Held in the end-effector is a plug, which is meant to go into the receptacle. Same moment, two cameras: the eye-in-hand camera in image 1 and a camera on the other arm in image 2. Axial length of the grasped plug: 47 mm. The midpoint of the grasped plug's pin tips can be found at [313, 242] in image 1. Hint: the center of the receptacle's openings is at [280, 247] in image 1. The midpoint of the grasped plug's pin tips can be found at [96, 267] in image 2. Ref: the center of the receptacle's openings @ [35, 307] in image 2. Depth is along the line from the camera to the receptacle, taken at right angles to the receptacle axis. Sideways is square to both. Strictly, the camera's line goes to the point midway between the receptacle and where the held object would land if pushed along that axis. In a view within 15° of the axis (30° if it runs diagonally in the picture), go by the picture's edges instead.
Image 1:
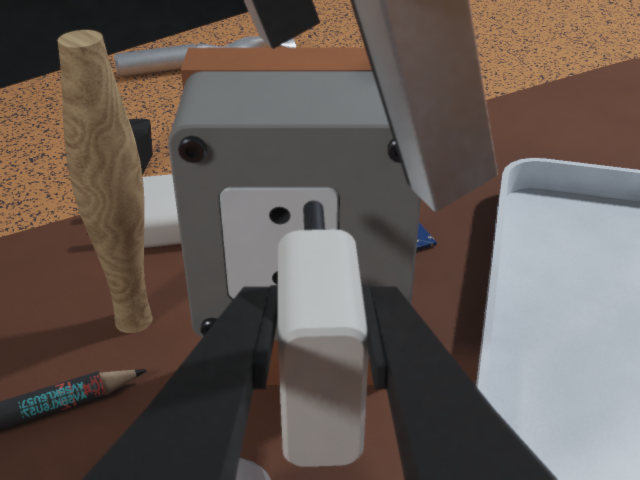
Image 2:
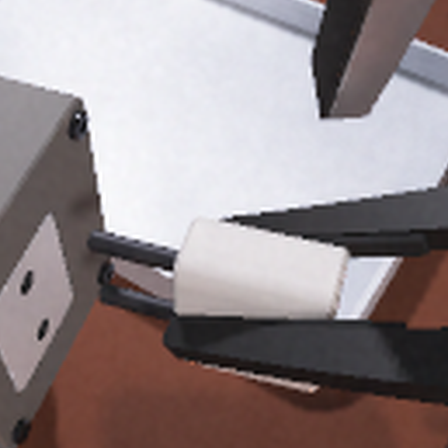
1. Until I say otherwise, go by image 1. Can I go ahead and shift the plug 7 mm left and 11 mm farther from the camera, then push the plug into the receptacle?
No. Tilt the plug's rear end 3 deg left, pivoting on its tip. Then make that move, and slide it straight in.
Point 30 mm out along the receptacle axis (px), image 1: [275, 334]
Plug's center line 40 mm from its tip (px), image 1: [321, 375]
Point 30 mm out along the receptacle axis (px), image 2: [172, 353]
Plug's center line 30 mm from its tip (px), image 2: [244, 305]
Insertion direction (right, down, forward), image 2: [-0.92, -0.20, 0.33]
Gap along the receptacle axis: 11 mm
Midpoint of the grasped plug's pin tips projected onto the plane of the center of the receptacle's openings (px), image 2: [44, 250]
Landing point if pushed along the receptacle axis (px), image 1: [313, 213]
